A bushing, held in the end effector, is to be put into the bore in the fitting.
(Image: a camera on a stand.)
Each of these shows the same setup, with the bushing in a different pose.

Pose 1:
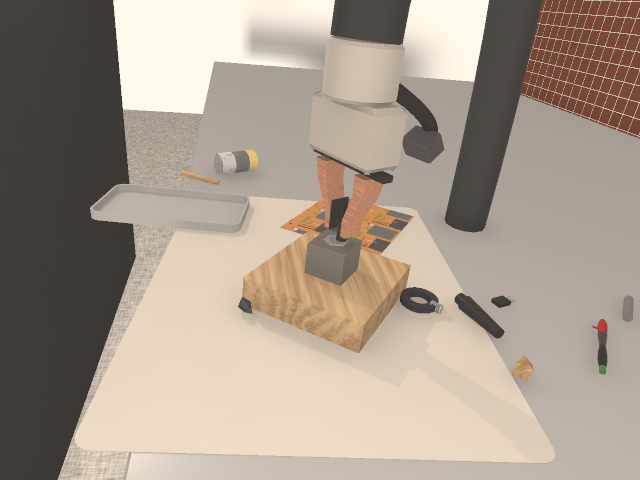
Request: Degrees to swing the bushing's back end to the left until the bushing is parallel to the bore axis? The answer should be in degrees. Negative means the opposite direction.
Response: 1
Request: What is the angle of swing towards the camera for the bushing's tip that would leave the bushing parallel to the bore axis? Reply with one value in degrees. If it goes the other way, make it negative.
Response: 1
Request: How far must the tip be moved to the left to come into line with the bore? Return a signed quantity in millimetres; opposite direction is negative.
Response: 4.8
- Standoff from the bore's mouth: 0.9 mm

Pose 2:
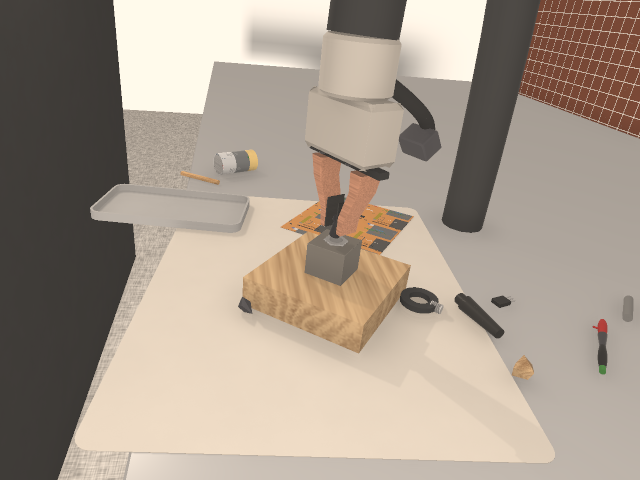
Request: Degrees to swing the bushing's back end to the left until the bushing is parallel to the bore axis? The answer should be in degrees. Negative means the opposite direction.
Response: 11
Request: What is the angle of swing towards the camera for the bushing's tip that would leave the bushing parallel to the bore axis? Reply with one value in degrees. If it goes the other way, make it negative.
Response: 14
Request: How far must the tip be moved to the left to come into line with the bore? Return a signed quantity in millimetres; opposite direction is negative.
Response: -2.0
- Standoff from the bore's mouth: 4.4 mm

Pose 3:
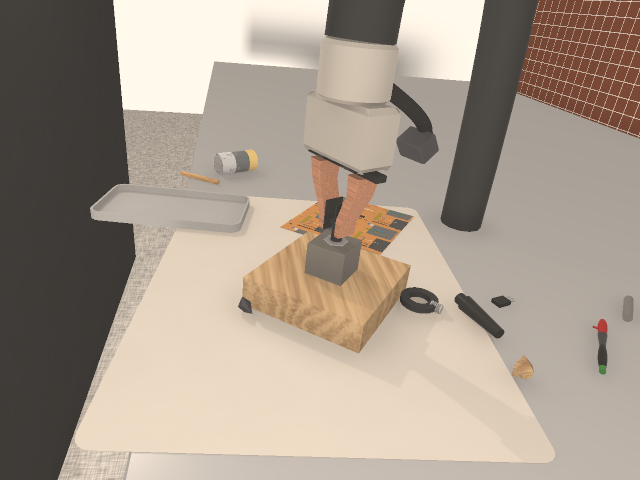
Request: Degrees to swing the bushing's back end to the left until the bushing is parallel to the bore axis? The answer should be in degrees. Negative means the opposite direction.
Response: 0
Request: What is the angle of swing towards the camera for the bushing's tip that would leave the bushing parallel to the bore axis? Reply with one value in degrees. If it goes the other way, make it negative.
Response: 0
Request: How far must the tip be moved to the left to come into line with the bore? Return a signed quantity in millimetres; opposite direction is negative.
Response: 0.0
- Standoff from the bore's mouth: 0.1 mm
